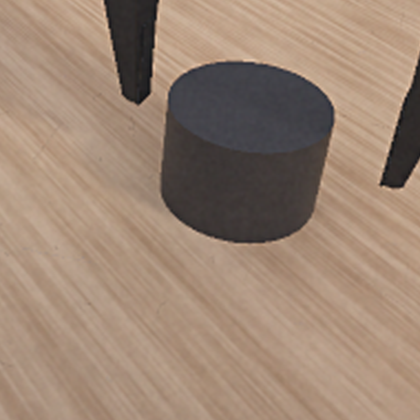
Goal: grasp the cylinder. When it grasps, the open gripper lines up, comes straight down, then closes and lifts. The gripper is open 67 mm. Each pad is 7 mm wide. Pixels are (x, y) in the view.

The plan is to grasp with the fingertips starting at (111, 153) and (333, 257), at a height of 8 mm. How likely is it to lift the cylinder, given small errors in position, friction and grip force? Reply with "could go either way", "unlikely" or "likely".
could go either way
